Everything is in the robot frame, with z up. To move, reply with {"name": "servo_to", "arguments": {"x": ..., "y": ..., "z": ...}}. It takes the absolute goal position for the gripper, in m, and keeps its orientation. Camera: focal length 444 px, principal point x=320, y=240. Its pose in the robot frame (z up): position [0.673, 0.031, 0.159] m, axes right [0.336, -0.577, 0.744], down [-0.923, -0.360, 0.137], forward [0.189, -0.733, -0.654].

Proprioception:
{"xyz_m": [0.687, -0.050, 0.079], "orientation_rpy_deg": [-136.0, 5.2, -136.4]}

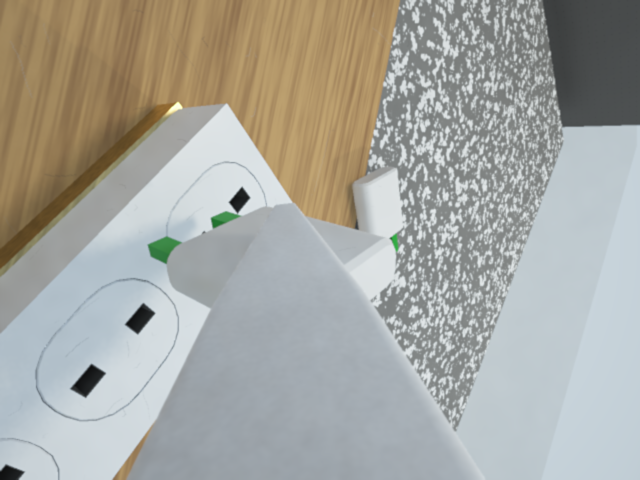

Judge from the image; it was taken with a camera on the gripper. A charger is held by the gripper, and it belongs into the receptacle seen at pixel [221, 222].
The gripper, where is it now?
[0.687, -0.050, 0.079]

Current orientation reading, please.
[-136.0, 5.2, -136.4]
